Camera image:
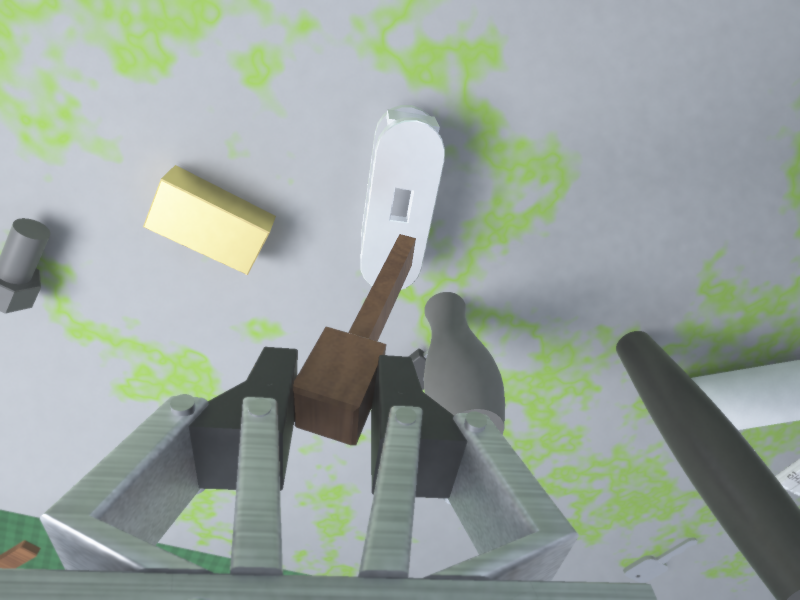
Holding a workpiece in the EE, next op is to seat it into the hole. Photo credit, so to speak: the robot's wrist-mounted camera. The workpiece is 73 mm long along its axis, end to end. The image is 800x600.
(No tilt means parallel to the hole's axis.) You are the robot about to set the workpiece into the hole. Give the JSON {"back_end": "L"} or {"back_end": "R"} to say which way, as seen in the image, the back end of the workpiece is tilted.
{"back_end": "L"}
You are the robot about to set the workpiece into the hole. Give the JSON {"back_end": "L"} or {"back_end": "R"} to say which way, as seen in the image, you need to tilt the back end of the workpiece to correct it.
{"back_end": "R"}
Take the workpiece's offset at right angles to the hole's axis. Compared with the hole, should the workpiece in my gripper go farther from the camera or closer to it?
It should go closer to the camera.
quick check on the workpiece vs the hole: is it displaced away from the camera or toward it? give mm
away from the camera, 2 mm
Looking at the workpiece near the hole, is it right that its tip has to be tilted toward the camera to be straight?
No
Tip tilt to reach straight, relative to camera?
7° away from the camera.
